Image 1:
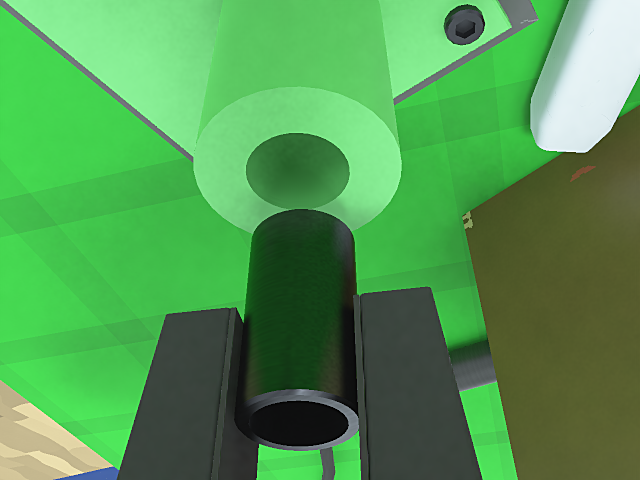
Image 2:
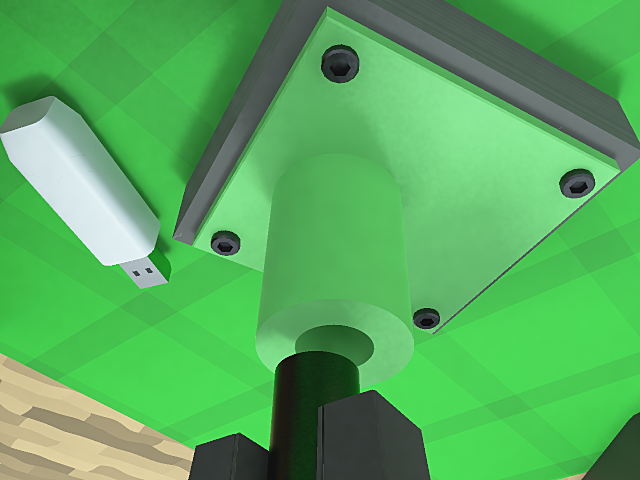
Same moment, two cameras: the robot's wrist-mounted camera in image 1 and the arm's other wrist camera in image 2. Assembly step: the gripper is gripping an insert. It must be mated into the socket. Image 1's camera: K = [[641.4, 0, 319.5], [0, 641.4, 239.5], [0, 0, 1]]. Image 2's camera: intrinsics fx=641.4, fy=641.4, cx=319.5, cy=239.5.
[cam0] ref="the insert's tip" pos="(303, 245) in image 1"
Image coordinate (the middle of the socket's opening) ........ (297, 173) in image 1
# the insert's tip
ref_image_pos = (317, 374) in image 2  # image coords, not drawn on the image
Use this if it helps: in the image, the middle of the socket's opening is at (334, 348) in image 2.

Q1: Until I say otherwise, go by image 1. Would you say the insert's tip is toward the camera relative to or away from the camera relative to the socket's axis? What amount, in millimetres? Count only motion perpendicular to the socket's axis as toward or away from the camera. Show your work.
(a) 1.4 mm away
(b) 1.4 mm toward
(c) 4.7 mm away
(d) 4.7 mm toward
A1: Image 1: leading end at (303, 245), socket at (297, 173)
Image 2: leading end at (317, 374), socket at (334, 348)
Let g be the gap along the axis, d the offset away from image 1's camera, and s the offset to the right in image 1
s ≈ 0.8 mm
In image 1 it looks 8.4 mm out along the axis: 0.68 g + 0.74 d - 0.01 s = 8.4
In image 2 it looks 3.7 mm out along the axis: 0.83 g - 0.53 d + 0.21 s = 3.7
Solving: g = 7.3 mm, d = 4.7 mm
=> c
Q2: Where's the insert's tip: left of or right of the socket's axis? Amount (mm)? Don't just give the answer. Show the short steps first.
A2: Leading end at (303, 245), socket at (297, 173)
Gap along the axis ≈ 7.3 mm
Pushed straight in, it lands at (303, 201)
Its miss has a component of 6.4 px right
Scale that way ≈ 8.18 px/mm
Offset = 6.4 / 8.18 = 0.8 mm
=> 0.8 mm right
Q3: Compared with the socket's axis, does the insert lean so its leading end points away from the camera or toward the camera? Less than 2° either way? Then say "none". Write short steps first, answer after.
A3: If it were straight, the insert would be seen about 49° from end-on
It's seen about 48° from end-on
Its back end leans 49 - 48 = 1° toward the camera, so its leading end points away from the camera
=> none
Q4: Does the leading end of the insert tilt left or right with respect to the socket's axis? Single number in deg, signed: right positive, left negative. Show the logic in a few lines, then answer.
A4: Leading end at (303, 245)
20 mm back along its center line: (299, 400)
If it were straight, that would be at (300, 401)
The difference has a component of 1.3 px left
At about 10.35 px/mm, that's 1.3 / 10.35 = 0.1 mm
Its back end leans asin(0.1 / 20) = 0° that way
=> 0
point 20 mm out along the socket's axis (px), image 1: (294, 311)
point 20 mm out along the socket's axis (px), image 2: (332, 473)
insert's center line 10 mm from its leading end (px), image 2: (315, 440)
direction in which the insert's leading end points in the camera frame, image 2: [0.02, -0.72, 0.69]
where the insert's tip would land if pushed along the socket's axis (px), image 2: (318, 333)
